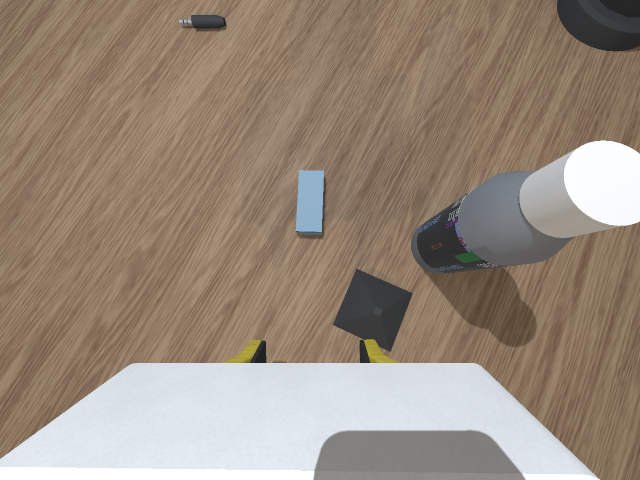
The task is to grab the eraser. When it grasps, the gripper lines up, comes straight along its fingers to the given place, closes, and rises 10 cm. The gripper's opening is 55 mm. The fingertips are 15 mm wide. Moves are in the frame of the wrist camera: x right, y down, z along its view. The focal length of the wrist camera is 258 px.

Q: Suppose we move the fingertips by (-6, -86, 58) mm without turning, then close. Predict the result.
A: It's held firmly, and lifts cleanly.
